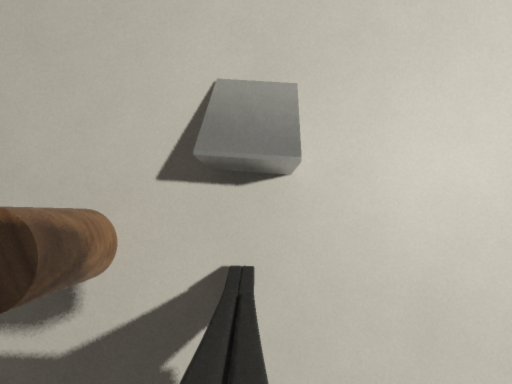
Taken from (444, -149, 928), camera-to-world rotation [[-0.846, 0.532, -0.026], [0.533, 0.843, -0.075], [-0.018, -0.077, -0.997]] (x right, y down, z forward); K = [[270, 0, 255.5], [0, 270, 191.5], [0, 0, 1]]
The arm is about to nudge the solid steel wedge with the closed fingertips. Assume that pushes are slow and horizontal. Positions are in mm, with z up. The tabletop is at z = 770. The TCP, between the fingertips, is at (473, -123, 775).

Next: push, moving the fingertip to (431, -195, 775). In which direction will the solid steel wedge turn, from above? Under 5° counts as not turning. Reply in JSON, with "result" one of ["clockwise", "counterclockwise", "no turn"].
{"result": "clockwise"}

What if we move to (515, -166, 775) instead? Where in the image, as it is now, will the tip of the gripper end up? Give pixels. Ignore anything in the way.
(139, 255)

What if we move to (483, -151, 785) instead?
(197, 249)

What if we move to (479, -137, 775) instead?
(221, 265)

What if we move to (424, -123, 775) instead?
(317, 233)
